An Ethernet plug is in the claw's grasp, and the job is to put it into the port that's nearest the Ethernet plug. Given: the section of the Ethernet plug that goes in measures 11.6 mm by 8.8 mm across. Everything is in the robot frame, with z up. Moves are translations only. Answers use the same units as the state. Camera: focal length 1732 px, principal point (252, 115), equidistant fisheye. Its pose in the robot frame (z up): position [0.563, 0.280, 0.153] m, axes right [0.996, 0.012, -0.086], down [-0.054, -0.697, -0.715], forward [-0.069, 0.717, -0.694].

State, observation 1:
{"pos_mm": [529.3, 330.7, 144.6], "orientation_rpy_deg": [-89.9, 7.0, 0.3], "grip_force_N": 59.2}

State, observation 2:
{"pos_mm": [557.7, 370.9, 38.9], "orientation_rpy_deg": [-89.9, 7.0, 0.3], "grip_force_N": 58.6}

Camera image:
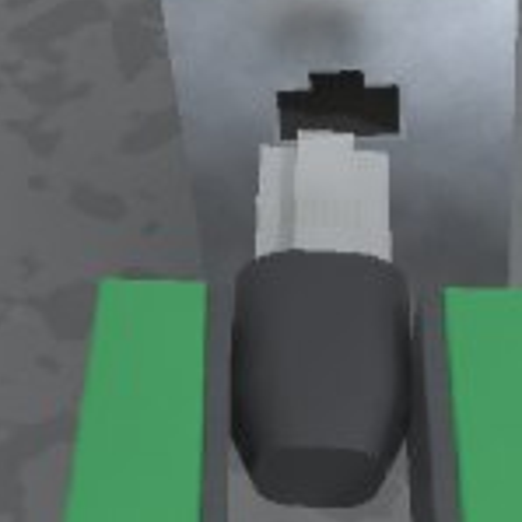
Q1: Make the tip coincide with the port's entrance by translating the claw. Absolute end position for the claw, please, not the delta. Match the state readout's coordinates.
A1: [559.4, 380.9, 36.7]
